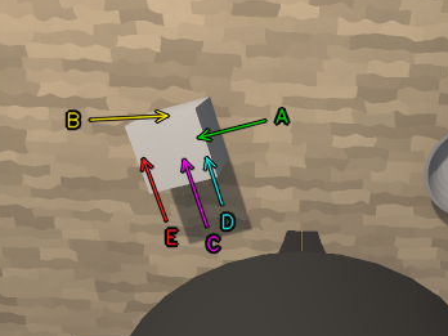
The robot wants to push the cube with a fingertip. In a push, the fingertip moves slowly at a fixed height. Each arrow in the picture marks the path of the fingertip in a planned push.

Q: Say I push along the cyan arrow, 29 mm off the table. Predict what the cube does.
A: It slides, and turns counterclockwise by about 15° (seen from above).
